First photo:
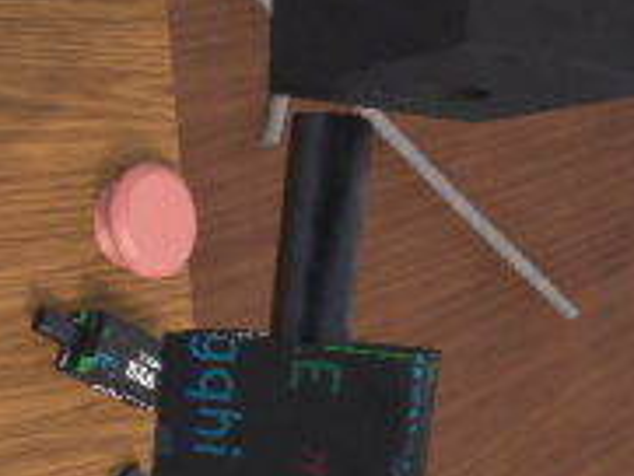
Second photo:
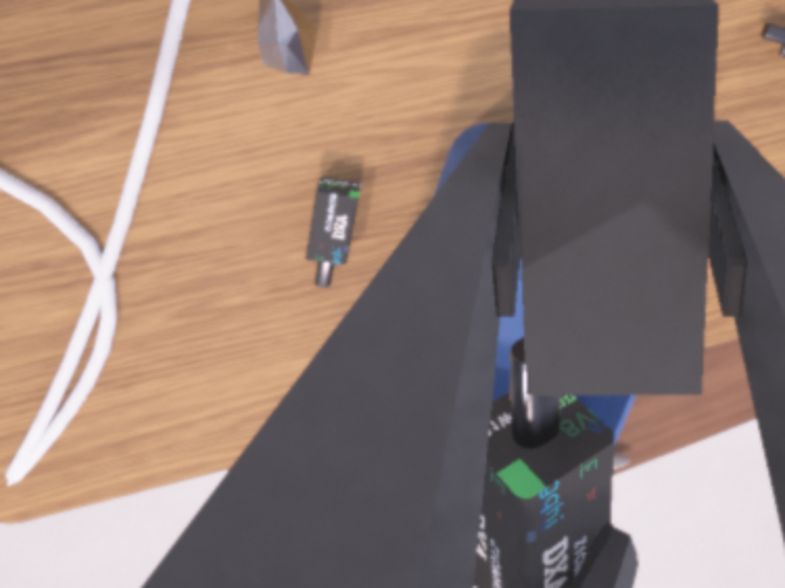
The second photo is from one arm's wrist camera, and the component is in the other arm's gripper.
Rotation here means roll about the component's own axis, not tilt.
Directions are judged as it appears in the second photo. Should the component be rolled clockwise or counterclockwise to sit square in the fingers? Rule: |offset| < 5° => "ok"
counterclockwise

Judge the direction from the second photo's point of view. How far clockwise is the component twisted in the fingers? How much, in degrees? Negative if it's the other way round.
16

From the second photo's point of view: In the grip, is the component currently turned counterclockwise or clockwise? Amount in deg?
16° clockwise
